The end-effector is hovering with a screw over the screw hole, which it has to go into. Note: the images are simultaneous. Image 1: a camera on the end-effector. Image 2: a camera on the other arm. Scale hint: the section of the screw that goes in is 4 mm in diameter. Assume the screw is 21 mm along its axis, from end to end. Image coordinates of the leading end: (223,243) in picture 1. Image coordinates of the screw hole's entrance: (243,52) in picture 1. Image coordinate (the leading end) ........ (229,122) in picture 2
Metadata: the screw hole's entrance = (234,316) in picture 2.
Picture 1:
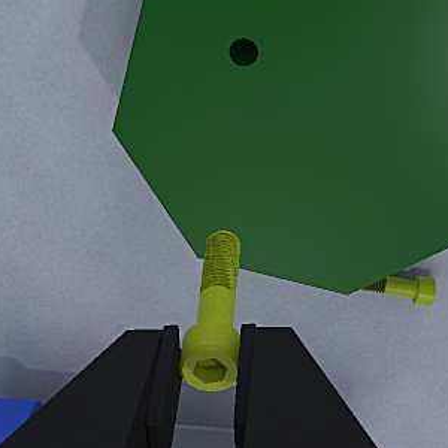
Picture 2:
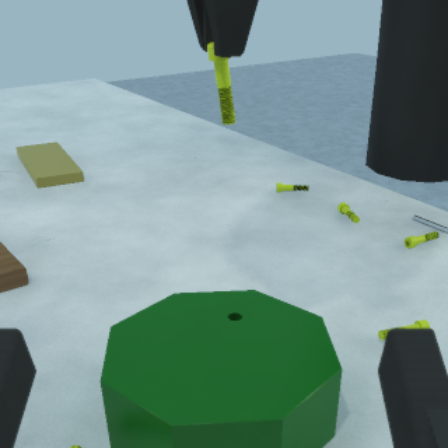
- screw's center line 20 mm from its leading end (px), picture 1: (210,365)
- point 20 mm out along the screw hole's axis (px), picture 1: (238,93)
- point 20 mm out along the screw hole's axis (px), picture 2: (234,264)
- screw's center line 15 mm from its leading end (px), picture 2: (221,66)
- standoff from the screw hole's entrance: 0.0646 m
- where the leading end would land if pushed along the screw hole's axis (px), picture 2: (231,318)
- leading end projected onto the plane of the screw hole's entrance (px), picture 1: (245,60)
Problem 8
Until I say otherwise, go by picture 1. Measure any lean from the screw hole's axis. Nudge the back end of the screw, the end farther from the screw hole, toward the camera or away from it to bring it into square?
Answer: Toward the camera
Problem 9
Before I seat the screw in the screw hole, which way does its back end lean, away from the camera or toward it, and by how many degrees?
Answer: Away from the camera, by 7 degrees.
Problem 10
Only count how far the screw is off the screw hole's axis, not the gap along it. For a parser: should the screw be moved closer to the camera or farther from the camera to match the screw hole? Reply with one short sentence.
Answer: It should be moved closer to the camera.
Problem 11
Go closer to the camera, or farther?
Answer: Closer.
